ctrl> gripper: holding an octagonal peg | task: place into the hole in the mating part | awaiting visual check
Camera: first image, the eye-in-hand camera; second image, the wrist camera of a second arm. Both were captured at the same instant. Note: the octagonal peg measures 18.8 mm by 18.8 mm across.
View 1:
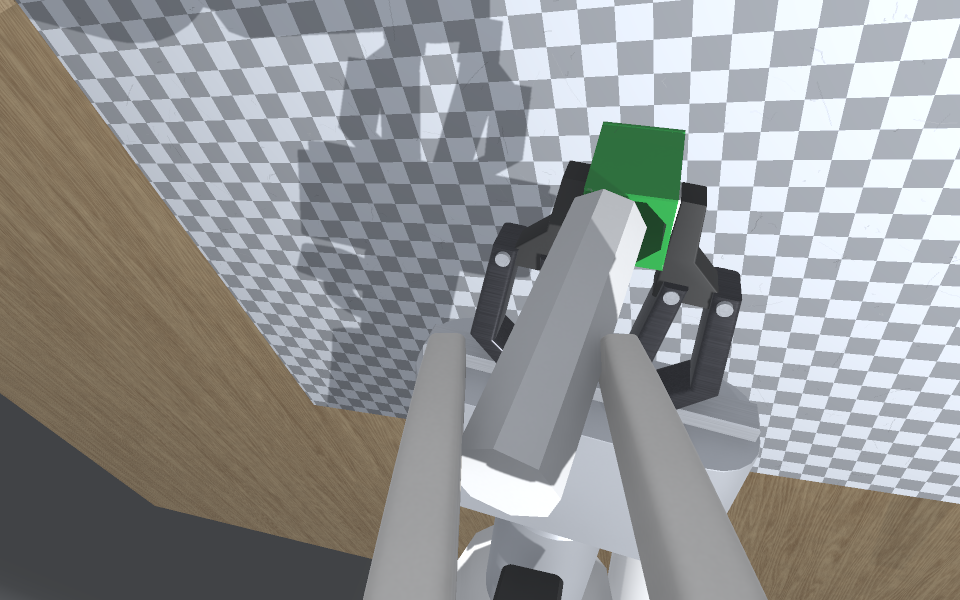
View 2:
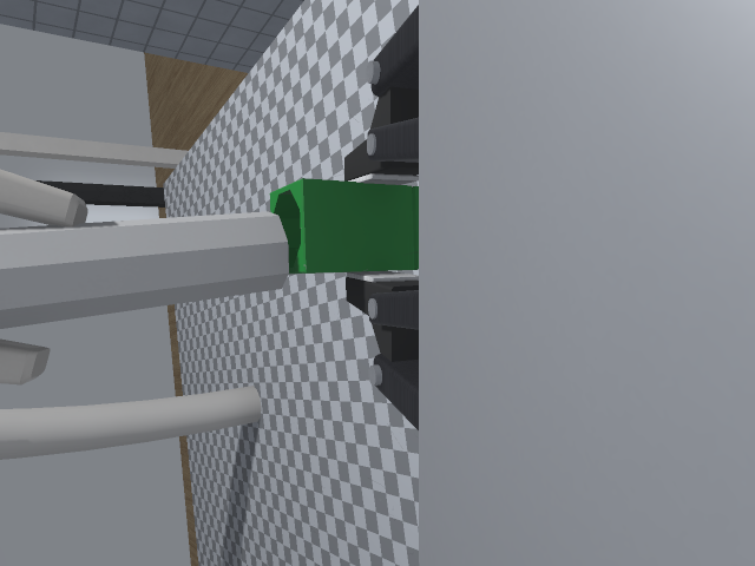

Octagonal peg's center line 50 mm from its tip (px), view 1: [546, 373]
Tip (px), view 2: [274, 250]
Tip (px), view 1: [605, 224]
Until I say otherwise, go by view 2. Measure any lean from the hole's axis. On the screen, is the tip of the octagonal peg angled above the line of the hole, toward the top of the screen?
Yes
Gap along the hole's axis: 2.0 mm
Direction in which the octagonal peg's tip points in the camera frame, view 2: [0.85, -0.13, 0.50]
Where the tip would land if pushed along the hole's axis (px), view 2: [282, 250]
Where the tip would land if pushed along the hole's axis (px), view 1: [606, 219]
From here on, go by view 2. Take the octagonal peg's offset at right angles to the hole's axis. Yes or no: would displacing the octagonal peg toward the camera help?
Yes
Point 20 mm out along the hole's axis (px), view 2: [204, 228]
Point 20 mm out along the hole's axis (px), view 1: [614, 285]
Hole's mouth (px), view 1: [624, 231]
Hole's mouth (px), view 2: [285, 229]
